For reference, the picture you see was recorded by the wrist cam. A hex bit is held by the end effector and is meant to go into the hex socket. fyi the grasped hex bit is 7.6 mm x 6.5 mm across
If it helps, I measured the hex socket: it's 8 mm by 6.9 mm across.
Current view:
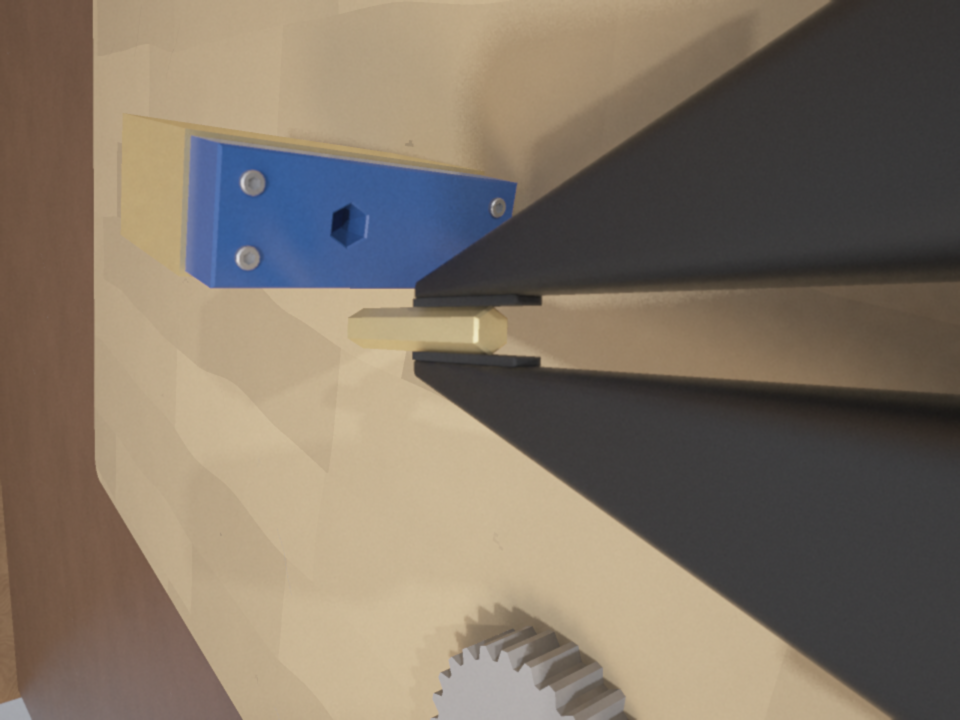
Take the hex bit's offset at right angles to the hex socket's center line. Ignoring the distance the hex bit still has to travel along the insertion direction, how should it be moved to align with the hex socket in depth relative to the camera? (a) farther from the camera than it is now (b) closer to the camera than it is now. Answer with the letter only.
b

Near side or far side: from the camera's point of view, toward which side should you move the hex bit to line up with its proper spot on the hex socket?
Near side

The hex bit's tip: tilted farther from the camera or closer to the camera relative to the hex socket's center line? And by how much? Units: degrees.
6.1 degrees farther

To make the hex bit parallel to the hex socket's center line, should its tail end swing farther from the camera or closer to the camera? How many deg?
6.1 degrees farther

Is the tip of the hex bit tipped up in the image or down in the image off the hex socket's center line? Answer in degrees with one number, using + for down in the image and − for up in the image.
14.8

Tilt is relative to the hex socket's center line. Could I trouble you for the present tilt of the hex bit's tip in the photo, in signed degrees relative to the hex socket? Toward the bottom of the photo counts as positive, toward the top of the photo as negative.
+14.8°

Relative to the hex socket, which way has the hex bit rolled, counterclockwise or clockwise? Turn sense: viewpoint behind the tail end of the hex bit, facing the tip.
Clockwise

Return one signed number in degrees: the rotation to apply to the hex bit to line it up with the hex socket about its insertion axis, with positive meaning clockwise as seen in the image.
-2.7
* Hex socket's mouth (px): [349, 225]
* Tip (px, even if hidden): [361, 328]
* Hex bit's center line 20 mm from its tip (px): [423, 329]
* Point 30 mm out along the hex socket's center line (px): [448, 261]
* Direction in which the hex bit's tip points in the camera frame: [-0.64, -0.04, 0.77]
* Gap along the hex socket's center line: 2.9 mm
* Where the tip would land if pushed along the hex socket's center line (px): [354, 323]
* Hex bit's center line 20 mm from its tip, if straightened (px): [422, 361]
